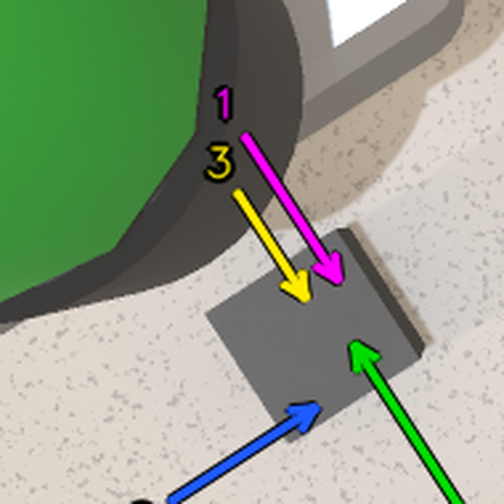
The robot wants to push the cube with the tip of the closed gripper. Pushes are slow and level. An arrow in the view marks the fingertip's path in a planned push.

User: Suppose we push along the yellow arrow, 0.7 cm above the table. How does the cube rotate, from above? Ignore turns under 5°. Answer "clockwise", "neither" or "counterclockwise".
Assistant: neither
